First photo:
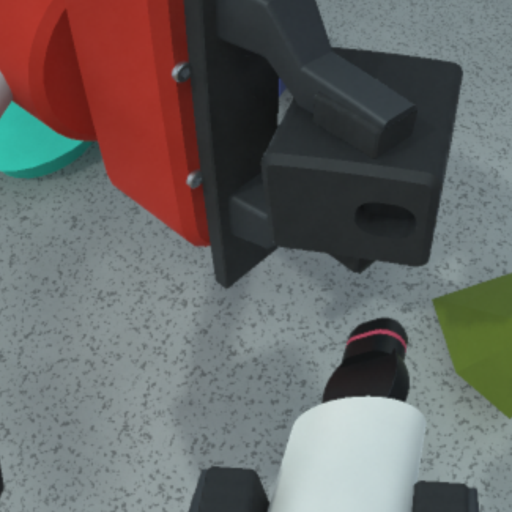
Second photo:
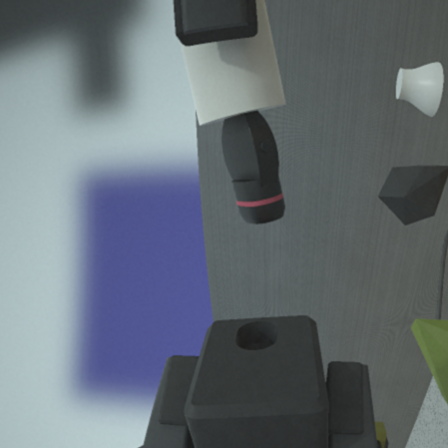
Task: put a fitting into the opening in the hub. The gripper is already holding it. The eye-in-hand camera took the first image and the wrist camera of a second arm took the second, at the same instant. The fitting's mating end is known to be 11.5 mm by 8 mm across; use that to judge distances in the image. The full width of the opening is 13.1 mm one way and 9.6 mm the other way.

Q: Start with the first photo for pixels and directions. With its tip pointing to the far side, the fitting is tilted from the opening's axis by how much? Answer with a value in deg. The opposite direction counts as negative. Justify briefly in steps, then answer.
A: If it were straight, the fitting would be seen about 54° from end-on
It's seen about 45° from end-on
Its rear end leans 54 - 45 = 9° to the near side, so its tip points to the far side
Final answer: 9
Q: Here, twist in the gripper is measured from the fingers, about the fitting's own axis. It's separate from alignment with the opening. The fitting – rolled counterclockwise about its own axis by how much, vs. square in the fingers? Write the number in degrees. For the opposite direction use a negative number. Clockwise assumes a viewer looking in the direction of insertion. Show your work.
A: Across its tip, its midline runs from [357, 339] to [402, 326]
Square in the fingers, that would run from [353, 330] to [405, 335]
So it's rolled about 29° counterclockwise
Final answer: 29
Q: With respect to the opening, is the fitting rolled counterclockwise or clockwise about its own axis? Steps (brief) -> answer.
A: Across its tip, its midline runs from [357, 339] to [402, 326]
Matched to the opening, that would run from [353, 328] to [405, 337]
So it's rolled about 33° counterclockwise
Final answer: counterclockwise
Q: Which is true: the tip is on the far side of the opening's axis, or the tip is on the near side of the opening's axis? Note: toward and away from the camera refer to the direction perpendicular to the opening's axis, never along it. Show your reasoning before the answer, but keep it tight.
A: The first photo: tip at [379, 333], opening at [385, 220]
The second photo: tip at [264, 218], opening at [256, 334]
Let g be the gap along the axis, d the offset away from the first photo's camera, and s the offset to the right in the first photo
s ≈ 4.1 mm
In the first photo it looks 20.4 mm out along the axis: 0.69 g + 0.72 d - 0.02 s = 20.4
In the second photo it looks 24.4 mm out along the axis: 0.86 g - 0.11 d + 0.49 s = 24.4
Solving: g = 26.4 mm, d = 3.1 mm
Final answer: far side
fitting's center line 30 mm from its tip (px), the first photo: [347, 466]
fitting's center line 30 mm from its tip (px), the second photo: [232, 80]
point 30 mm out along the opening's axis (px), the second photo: [244, 206]
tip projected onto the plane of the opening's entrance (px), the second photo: [271, 326]
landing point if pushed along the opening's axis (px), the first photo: [402, 235]
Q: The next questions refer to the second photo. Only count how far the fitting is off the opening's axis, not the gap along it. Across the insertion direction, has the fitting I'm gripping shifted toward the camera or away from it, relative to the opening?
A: It has shifted away from the camera.
